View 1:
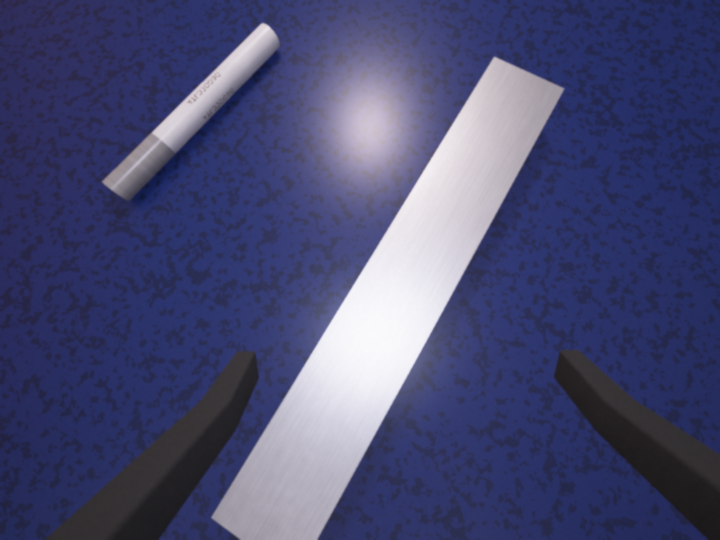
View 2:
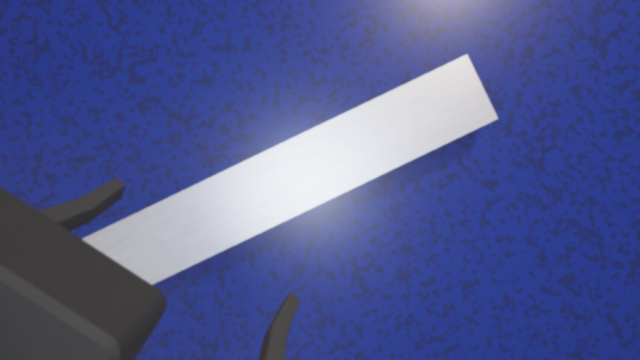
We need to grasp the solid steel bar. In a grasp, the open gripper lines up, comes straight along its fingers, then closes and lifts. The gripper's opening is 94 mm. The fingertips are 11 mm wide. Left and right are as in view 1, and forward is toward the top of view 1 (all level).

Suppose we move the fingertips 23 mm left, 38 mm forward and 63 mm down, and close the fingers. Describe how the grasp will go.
A finger hits the solid steel bar on the way in.

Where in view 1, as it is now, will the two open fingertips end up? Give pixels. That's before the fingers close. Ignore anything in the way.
(255, 286) and (436, 284)

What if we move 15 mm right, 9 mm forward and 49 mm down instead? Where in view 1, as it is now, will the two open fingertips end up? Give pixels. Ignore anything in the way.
(323, 341) and (529, 341)

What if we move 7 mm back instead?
(255, 389) and (559, 389)

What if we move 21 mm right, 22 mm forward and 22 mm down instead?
(331, 306) and (574, 304)

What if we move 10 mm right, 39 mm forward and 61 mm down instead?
(319, 283) and (503, 282)
